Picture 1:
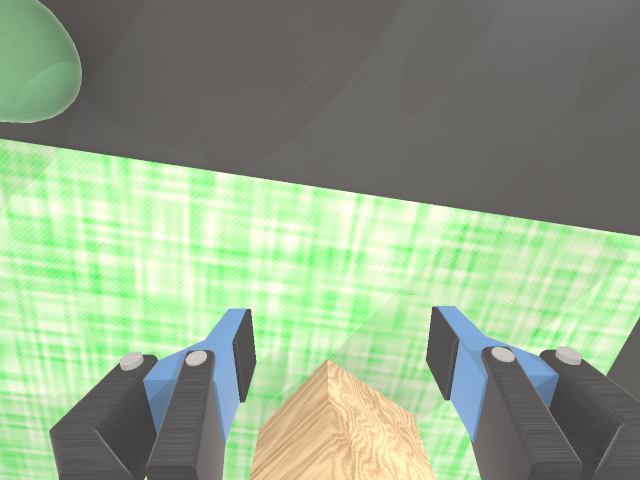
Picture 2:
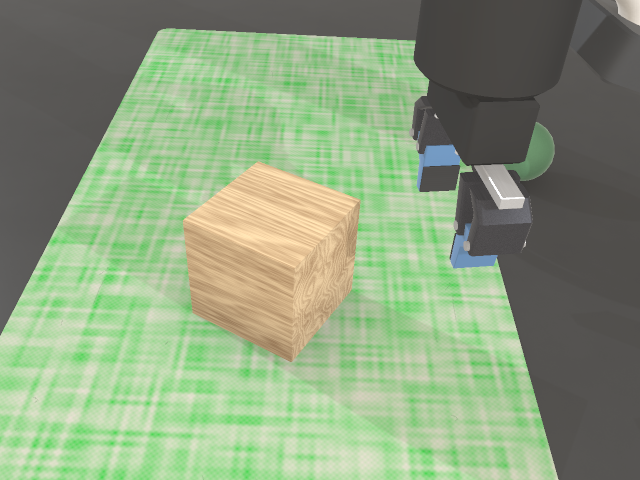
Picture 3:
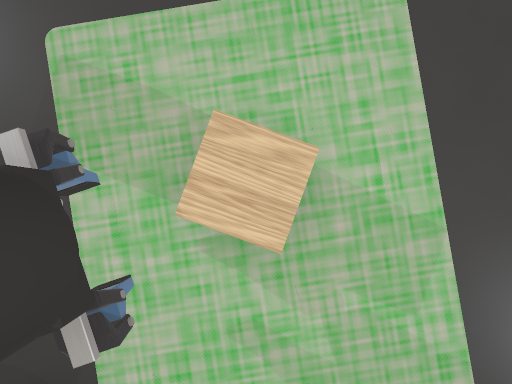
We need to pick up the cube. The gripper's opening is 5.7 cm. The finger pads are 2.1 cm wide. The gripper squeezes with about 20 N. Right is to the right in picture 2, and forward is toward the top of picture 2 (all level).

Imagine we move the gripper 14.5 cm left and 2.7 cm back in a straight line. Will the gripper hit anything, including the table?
Yes.
